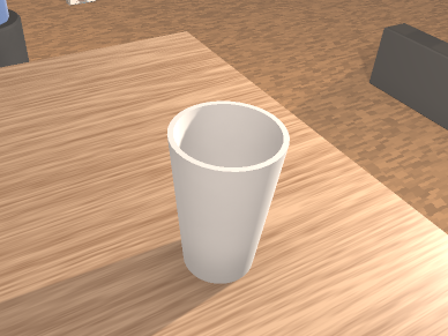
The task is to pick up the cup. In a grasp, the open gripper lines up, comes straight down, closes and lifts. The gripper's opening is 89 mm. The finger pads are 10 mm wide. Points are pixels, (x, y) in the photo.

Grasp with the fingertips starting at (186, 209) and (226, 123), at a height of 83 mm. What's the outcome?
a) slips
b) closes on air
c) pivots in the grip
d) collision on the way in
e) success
e
